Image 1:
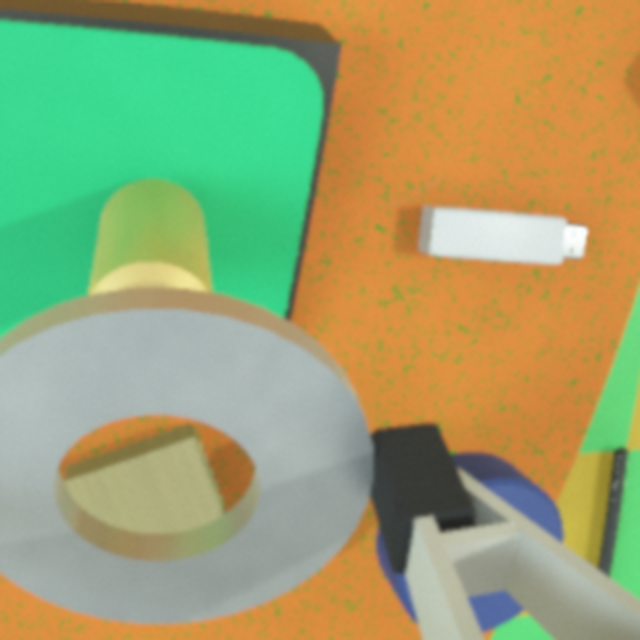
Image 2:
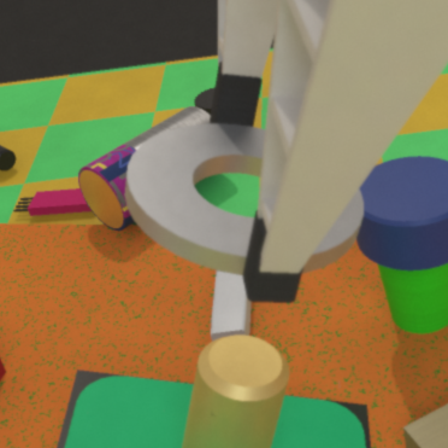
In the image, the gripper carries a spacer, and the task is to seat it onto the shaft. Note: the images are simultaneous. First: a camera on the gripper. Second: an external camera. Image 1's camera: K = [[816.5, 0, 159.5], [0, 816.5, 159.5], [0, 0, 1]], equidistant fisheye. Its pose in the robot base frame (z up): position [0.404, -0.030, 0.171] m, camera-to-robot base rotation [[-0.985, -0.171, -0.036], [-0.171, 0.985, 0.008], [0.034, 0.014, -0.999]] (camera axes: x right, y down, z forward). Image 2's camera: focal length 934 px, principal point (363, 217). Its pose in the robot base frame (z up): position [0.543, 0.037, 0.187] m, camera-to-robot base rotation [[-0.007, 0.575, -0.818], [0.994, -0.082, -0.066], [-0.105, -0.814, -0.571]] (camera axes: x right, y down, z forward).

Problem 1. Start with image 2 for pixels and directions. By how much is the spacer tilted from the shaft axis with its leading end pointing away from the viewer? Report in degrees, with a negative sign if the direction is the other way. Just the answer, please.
0
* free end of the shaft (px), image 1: (150, 326)
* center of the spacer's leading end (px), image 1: (157, 466)
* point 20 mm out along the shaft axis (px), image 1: (148, 405)
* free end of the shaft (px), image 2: (245, 360)
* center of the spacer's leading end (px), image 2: (244, 203)
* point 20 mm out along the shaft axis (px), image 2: (261, 288)
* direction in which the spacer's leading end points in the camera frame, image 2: [-0.23, 0.81, 0.54]
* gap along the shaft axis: 39 mm
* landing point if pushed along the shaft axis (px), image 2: (215, 354)
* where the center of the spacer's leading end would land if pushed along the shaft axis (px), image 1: (158, 288)
